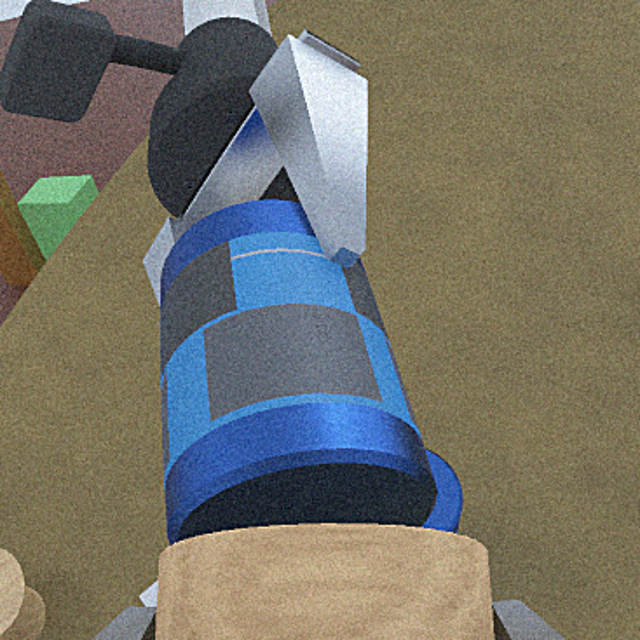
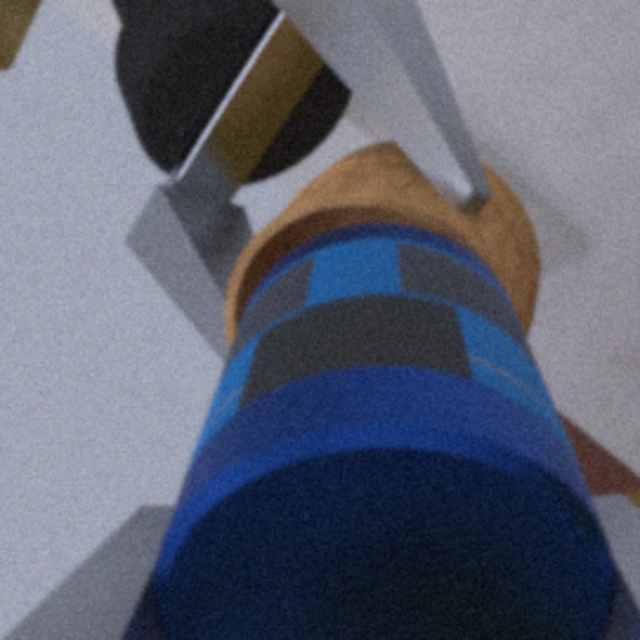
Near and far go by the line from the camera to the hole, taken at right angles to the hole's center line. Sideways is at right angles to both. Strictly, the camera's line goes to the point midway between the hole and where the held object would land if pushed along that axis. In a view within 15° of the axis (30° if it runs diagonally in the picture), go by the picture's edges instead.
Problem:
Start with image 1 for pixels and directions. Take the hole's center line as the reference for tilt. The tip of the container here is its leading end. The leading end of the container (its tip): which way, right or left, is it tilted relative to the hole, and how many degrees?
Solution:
Right, 9.1°
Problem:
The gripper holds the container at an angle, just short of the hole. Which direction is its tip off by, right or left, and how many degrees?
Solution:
Right, 9.1 degrees
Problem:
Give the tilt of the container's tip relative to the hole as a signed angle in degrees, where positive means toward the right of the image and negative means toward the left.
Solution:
+9.1°
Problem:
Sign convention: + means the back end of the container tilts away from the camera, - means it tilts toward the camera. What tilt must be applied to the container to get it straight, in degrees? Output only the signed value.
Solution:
-11.2
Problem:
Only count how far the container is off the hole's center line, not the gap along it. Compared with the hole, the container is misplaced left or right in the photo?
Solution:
Left
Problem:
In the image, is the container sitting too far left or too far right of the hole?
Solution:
Left
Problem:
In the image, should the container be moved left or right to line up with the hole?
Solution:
Right
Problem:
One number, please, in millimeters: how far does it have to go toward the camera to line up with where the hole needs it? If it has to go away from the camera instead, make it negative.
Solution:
+4.0 mm
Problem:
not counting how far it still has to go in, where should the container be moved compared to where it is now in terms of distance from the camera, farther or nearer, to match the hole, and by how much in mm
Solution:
nearer, 4.0 mm
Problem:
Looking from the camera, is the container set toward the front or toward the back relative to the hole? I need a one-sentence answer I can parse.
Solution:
It is set toward the back.
